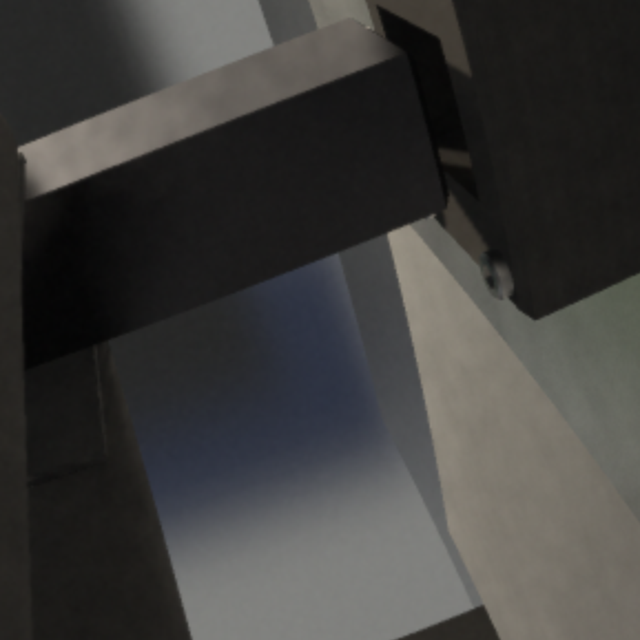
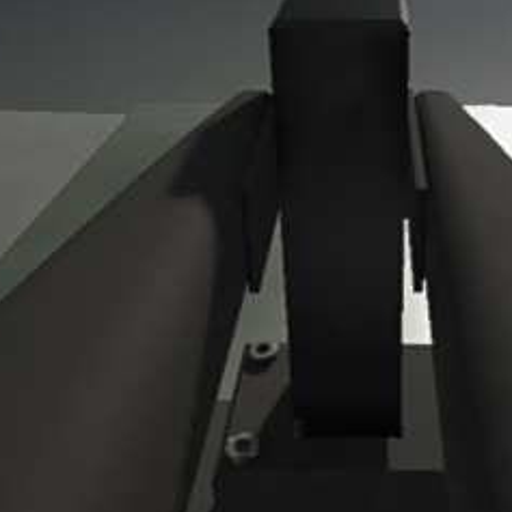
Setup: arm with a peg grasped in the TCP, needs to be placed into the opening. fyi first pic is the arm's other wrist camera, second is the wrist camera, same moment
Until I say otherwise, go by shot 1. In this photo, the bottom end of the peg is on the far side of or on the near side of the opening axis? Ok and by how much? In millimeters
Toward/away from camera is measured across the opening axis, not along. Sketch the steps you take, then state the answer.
Shot 1: leading end at (405, 105), opening at (427, 97)
Shot 2: leading end at (348, 382), opening at (348, 394)
Let g be the gap along the axis, d the offset away from shot 1's camera, and s the offset downward in shot 1
s ≈ -0.1 mm
In shot 1 it looks 3.2 mm out along the axis: 0.96 g + 0.28 d = 3.2
In shot 2 it looks 2.5 mm out along the axis: 0.7 g + 0.67 d - 0.25 s = 2.5
Solving: g = 3.2 mm, d = 0.3 mm
=> Far side, 0.3 mm
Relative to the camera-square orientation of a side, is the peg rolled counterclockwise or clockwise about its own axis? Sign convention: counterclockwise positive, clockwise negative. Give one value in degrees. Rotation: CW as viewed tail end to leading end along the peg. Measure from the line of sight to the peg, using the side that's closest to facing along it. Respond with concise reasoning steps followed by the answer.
Across its leading end, its midline runs from (386, 38) to (421, 168)
Square to the camera, that would run from (377, 37) to (430, 173)
So it's rolled about 23° clockwise
=> -23
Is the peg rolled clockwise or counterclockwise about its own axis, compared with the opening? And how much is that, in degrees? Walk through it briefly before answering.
Across its leading end, its midline runs from (386, 38) to (421, 168)
Matched to the opening, that would run from (386, 38) to (421, 168)
So it's rolled about 0°
=> 0 degrees
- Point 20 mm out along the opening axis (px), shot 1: (294, 149)
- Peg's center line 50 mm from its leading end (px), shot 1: (65, 237)
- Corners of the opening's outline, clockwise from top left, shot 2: (301, 357), (399, 357), (402, 438), (290, 438)
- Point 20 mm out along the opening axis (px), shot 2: (347, 323)
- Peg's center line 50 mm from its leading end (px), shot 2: (345, 185)
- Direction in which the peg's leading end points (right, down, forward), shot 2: [0.00, 0.91, 0.40]
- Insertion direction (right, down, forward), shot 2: [0.00, 0.91, 0.41]
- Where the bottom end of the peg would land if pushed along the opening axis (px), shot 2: (348, 393)
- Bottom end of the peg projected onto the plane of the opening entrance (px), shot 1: (426, 97)
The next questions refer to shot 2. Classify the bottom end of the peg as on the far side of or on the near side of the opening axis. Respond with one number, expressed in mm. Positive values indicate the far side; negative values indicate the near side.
0.3
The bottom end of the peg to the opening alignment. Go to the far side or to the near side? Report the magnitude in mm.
Near side, 0.3 mm
